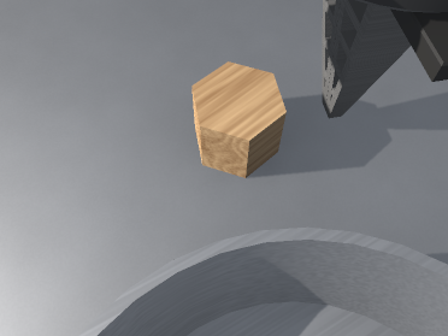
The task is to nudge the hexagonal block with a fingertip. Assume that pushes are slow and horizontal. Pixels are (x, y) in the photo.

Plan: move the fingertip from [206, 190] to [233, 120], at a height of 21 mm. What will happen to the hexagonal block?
It slides along with almost no turn.
